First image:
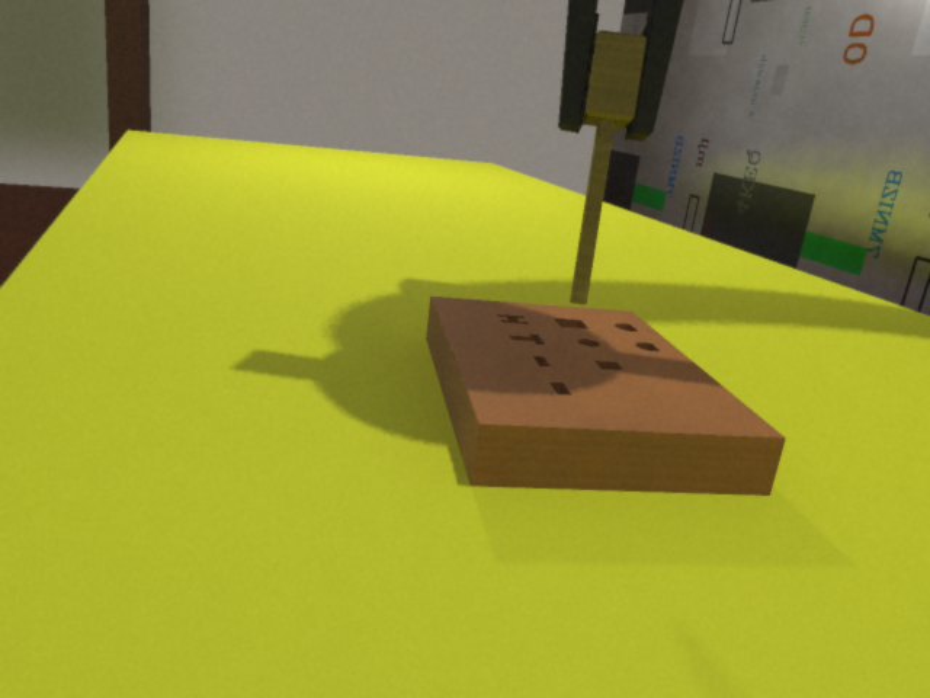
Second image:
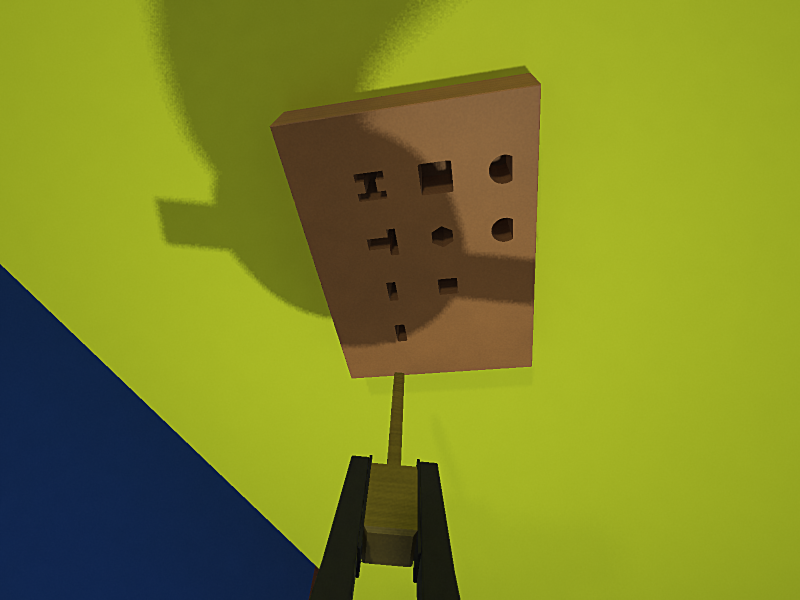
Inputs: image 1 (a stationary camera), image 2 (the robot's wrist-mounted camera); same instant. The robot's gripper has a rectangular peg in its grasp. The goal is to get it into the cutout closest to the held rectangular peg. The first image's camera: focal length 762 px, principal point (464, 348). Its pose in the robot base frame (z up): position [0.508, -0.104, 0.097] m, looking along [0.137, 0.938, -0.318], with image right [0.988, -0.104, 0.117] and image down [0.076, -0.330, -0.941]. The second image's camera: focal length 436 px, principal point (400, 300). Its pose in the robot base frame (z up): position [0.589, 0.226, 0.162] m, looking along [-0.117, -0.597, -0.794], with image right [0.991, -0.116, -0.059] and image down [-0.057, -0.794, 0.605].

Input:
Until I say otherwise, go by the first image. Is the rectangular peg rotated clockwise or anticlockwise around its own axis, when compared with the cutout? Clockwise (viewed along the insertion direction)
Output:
Clockwise

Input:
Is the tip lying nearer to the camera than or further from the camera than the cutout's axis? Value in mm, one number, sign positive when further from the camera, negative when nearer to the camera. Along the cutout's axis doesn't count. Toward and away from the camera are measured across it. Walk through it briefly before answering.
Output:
The first image: tip at (577, 304), cutout at (560, 388)
The second image: tip at (398, 381), cutout at (401, 333)
Let g be the gap along the axis, d the offset away from the first image's camera, and s the offset to the right in the first image
s ≈ 0.9 mm
In the first image it looks 24.1 mm out along the axis: 0.94 g + 0.35 d = 24.1
In the second image it looks 19.3 mm out along the axis: 0.67 g - 0.74 d + 0.08 s = 19.3
Solving: g = 26.4 mm, d = -2.1 mm
So: -2.1

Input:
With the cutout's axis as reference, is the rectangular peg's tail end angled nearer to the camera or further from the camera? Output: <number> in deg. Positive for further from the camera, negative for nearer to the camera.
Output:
14

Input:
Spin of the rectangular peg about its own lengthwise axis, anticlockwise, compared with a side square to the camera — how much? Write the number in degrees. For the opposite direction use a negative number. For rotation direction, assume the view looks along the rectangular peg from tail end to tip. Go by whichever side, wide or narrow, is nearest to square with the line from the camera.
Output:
5

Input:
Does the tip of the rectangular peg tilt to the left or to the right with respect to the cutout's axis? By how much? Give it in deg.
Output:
Right, 1°

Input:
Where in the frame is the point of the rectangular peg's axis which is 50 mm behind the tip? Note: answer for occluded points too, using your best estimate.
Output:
(605, 123)

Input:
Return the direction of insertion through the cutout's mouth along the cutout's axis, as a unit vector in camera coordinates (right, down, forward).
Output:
[-0.12, 0.94, 0.32]

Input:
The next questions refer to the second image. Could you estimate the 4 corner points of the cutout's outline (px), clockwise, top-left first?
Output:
(394, 325), (404, 324), (407, 340), (397, 341)

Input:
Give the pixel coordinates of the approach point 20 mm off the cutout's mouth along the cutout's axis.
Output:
(398, 365)

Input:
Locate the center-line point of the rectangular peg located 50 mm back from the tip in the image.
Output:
(392, 479)

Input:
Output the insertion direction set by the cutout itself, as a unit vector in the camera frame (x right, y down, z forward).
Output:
[0.06, -0.61, 0.79]

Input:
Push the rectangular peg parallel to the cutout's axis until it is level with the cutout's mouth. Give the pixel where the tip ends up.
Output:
(402, 336)

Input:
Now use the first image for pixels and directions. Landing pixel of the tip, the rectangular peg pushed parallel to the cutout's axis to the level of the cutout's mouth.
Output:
(562, 391)
